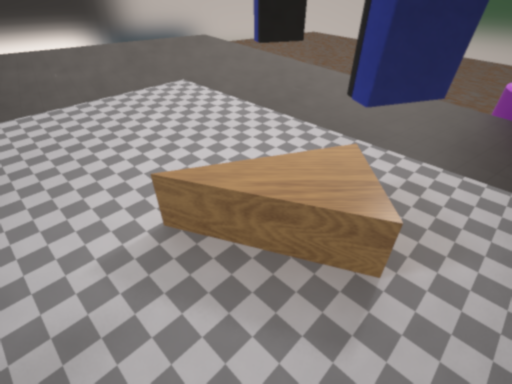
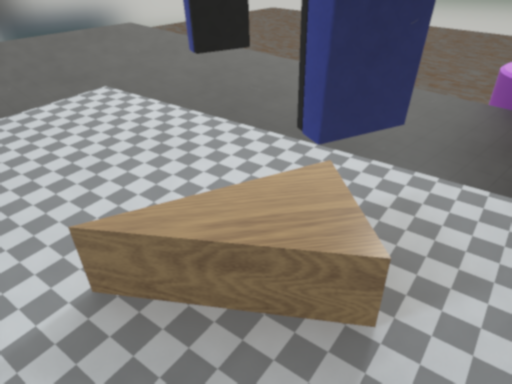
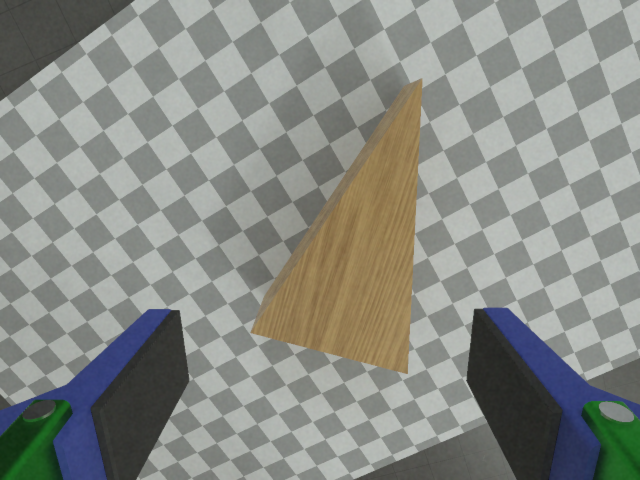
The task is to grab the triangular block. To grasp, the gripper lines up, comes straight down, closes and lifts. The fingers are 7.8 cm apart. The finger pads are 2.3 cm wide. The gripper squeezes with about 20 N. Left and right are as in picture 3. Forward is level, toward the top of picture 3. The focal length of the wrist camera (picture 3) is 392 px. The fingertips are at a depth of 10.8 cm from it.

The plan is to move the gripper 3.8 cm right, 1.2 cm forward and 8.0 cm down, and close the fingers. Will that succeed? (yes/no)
no

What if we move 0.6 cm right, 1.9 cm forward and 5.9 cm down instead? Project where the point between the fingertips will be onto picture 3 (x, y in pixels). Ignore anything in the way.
(342, 224)

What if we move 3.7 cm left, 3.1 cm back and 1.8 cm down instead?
(218, 392)
